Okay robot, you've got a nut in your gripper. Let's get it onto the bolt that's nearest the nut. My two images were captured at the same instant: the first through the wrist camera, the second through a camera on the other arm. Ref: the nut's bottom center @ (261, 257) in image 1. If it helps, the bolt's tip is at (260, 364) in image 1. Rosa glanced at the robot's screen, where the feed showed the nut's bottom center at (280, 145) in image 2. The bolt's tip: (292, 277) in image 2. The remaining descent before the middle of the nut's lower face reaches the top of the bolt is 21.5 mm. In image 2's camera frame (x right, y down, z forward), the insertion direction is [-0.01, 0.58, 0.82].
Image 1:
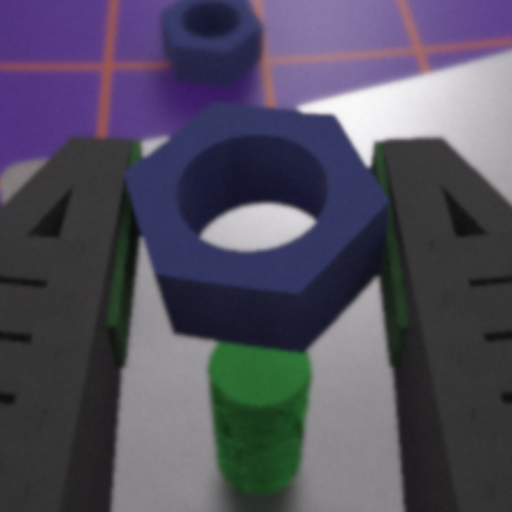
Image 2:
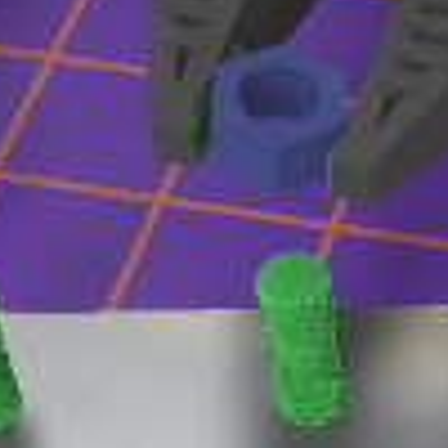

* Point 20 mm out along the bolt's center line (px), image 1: (261, 246)
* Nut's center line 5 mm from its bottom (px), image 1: (256, 219)
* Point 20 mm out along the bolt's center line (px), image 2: (275, 166)
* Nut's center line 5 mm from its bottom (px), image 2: (279, 115)
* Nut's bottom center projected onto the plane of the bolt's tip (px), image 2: (298, 266)
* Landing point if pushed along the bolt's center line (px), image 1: (260, 383)

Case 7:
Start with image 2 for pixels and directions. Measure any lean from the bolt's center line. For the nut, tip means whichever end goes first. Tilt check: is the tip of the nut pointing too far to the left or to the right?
left

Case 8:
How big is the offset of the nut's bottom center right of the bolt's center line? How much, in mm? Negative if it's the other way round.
0.9

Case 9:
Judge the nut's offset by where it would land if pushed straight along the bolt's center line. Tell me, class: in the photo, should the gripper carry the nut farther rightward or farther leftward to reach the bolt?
It should carry it farther leftward.

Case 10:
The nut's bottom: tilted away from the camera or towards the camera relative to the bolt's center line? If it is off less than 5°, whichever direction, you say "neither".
neither

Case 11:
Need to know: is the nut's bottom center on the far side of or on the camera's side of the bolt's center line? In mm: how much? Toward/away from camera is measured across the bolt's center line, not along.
Far side, 1.9 mm
